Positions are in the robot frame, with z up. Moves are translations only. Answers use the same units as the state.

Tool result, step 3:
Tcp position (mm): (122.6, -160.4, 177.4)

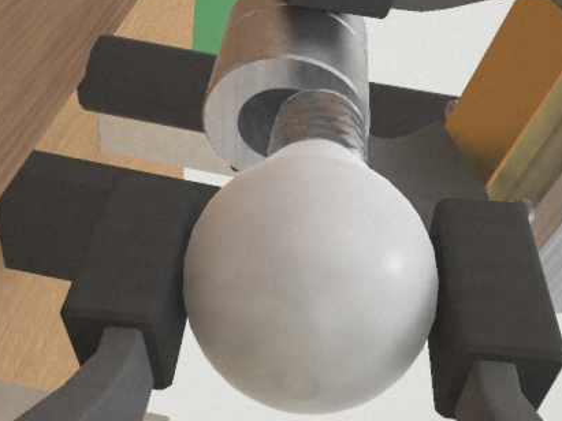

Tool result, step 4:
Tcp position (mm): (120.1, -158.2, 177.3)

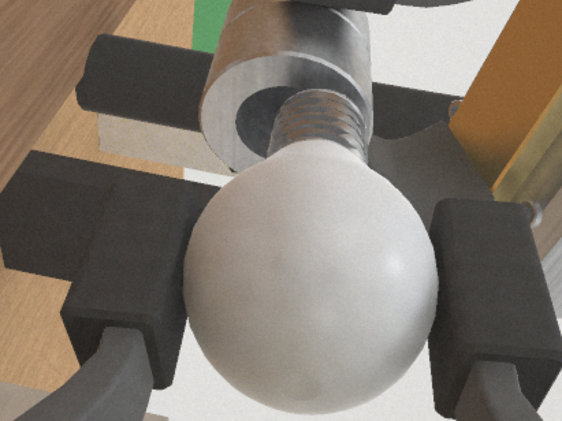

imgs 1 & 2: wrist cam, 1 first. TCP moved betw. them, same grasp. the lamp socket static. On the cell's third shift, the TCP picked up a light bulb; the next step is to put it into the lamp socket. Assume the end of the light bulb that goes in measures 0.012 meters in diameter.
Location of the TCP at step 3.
(122.6, -160.4, 177.4)
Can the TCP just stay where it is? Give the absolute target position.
(120.1, -158.2, 177.3)
